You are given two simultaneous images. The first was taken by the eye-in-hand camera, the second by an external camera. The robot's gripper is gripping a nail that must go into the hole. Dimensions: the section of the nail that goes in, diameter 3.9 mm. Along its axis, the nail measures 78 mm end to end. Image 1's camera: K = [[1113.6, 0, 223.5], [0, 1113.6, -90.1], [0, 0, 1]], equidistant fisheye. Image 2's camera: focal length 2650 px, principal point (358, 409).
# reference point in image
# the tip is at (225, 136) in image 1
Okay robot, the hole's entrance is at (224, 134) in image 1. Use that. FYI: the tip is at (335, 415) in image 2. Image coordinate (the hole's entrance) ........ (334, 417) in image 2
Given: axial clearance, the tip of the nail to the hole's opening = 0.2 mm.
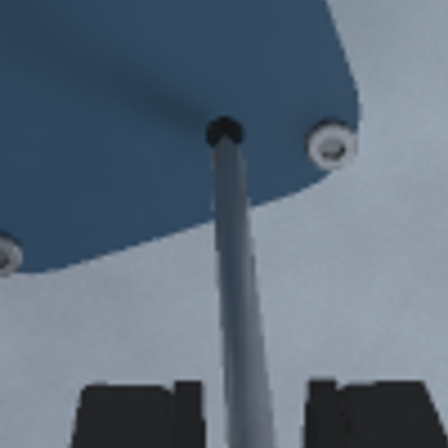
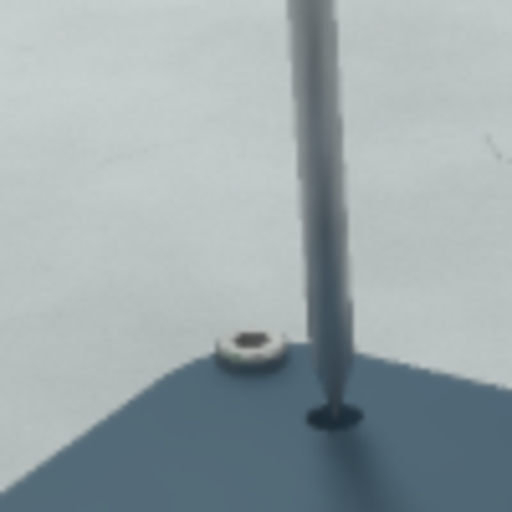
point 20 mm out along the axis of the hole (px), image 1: (231, 211)
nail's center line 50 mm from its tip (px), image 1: (245, 376)
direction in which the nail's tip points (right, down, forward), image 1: [-0.03, -0.23, 0.97]
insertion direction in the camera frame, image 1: [-0.04, -0.24, 0.97]
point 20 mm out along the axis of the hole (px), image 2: (322, 203)
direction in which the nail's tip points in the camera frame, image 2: [0.05, 0.88, 0.48]
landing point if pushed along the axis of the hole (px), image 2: (335, 416)
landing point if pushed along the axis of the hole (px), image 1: (225, 136)

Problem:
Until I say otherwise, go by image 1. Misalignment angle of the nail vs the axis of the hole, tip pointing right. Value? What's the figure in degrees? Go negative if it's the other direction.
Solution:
0

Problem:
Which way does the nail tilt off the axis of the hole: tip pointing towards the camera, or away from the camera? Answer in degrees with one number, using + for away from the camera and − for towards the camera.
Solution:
1

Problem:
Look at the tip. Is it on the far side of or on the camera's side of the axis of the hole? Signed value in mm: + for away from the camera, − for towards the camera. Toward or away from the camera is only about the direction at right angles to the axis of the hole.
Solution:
0

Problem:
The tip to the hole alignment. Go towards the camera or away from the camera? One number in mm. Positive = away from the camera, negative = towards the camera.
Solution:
0

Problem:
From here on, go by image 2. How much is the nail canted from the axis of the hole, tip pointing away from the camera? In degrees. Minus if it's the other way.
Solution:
1

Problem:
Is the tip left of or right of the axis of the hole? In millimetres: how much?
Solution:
0 mm

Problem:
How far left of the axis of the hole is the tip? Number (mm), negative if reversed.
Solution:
0
